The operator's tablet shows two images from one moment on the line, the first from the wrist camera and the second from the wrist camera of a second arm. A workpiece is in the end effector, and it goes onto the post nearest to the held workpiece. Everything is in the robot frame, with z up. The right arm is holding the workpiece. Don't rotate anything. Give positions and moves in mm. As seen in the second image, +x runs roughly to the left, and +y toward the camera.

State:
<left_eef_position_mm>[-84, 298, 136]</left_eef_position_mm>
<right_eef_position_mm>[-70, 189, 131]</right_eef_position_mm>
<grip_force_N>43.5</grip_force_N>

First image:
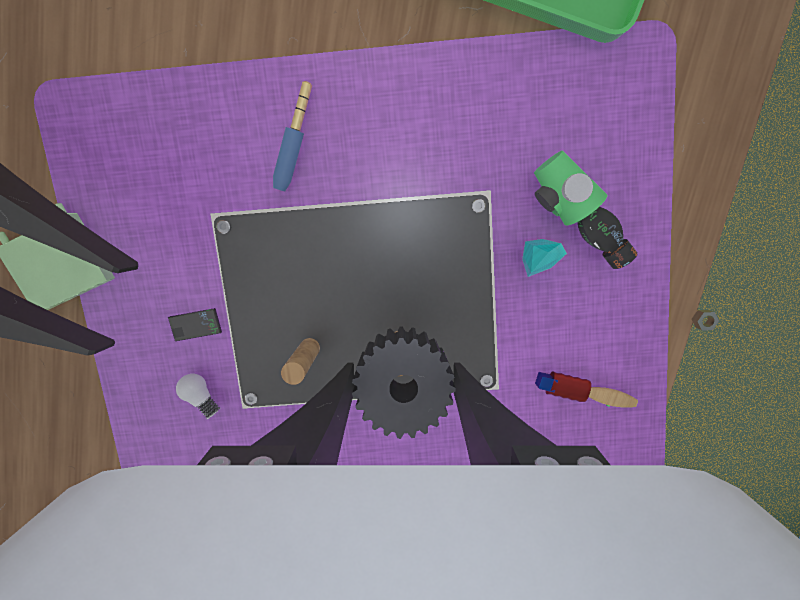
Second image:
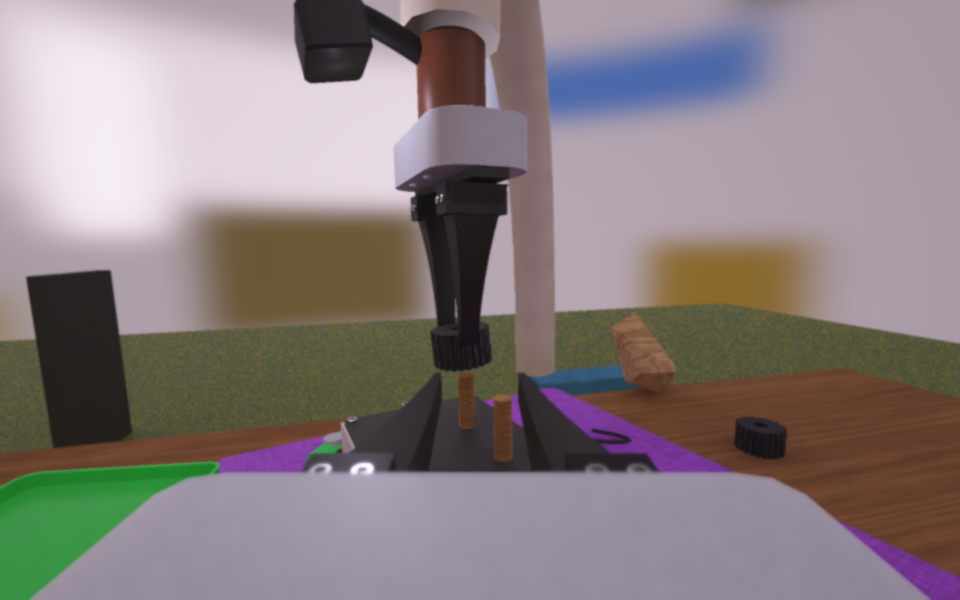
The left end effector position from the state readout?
[-84, 298, 136]
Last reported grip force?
43.5 N
